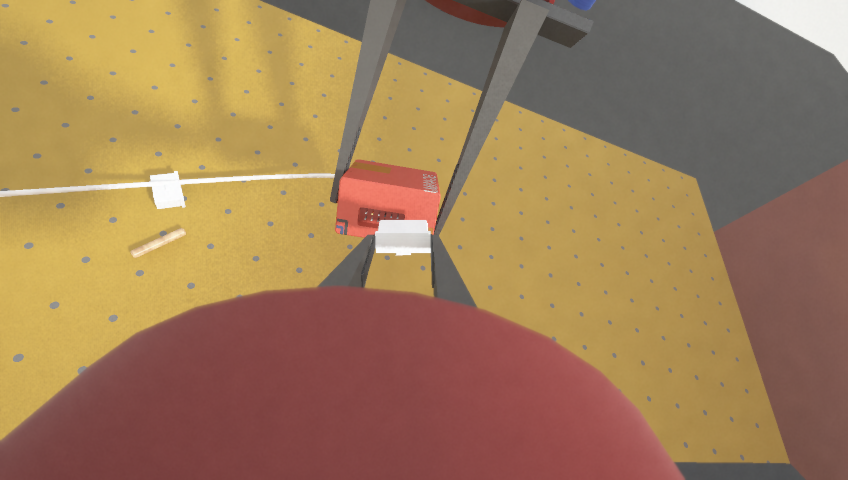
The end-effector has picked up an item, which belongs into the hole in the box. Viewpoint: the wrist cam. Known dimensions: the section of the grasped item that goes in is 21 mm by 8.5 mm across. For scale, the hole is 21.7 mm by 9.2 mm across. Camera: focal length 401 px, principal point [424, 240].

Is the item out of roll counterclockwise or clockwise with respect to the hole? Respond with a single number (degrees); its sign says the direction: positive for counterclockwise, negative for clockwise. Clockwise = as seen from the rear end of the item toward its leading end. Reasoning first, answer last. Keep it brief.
Across its leading end, its midline runs from [379, 228] to [426, 228]
Matched to the hole, that would run from [379, 225] to [426, 232]
So it's rolled about 9° counterclockwise
So: 9
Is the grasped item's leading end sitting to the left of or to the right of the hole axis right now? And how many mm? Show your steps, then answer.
Leading end at [403, 228], hole at [381, 219]
Gap along the axis ≈ 10.8 mm
Pushed straight in, it lands at [404, 220]
Its miss has a component of 23.0 px right
Scale that way ≈ 2.14 px/mm
Offset = 23.0 / 2.14 = 10.7 mm
So: Right, 10.7 mm
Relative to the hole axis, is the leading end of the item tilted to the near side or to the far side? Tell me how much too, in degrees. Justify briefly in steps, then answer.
If it were straight, the item would be seen about 20° from end-on
It's seen about 22° from end-on
Its rear end leans 22 - 20 = 2° to the far side, so its leading end points to the near side
So: Near side, 2 deg
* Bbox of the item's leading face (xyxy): [379, 219, 427, 237]
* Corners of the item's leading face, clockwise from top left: [379, 219], [427, 219], [426, 237], [380, 237]
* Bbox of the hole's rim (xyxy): [356, 206, 405, 232]
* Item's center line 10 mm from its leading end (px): [403, 237]
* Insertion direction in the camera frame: [-0.01, -0.37, 0.93]
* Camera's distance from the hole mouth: 19.0 cm
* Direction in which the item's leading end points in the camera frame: [-0.04, -0.40, 0.91]
